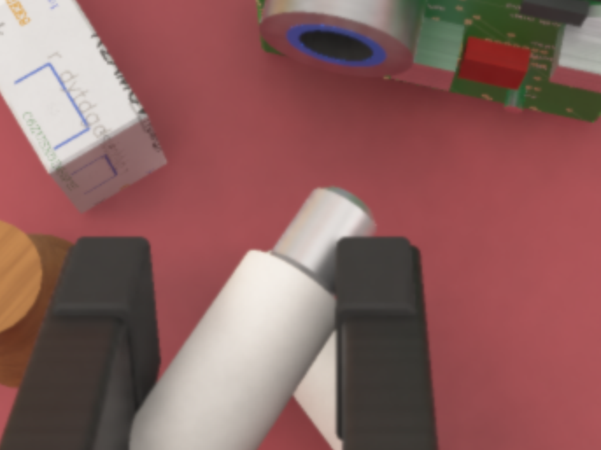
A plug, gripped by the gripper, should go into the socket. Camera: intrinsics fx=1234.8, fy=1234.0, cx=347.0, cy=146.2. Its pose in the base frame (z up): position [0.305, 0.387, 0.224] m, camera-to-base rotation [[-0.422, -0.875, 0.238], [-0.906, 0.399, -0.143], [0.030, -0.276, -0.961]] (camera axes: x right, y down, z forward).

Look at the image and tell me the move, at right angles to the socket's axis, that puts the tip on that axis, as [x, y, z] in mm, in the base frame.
[4.3, 5.7, -2.5]

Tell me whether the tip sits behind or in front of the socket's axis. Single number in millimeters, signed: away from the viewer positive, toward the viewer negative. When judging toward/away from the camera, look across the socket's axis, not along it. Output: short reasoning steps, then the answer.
Tip at [350, 203], socket at [336, 46]
Gap along the axis ≈ 23.1 mm
Pushed straight in, it lands at [384, 50]
Its miss has a component of 6.8 px toward the viewer
Scale that way ≈ 2.43 px/mm
Offset = 6.8 / 2.43 = 2.8 mm
Answer: -2.8

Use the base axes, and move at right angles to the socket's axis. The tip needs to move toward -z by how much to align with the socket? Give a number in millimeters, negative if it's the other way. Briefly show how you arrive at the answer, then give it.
Move to the right ≈ -7.0 mm, along [-0.61, -0.79, -0.04]
Move away from the viewer ≈ 2.8 mm, along [0.02, 0.03, -1.00]
z: -7.0 × -0.04 + 2.8 × -1.0 = -2.5 mm
Answer: 2.5

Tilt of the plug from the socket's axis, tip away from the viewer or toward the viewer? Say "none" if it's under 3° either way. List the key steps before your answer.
If it were straight, the plug would be seen about 77° from end-on
It's seen about 72° from end-on
Its rear end leans 77 - 72 = 5° toward the viewer, so its tip points away from the viewer
Answer: away

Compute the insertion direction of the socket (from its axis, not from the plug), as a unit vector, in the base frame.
[0.79, -0.61, 0.00]

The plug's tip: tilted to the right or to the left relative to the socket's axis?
right

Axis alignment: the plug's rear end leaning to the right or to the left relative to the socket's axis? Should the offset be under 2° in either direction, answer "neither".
left

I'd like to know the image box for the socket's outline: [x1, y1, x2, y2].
[299, 29, 373, 61]

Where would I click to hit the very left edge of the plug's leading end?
[328, 189]

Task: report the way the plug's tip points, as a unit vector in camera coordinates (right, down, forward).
[0.53, -0.77, 0.35]

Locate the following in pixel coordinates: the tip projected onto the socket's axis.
[300, 196]
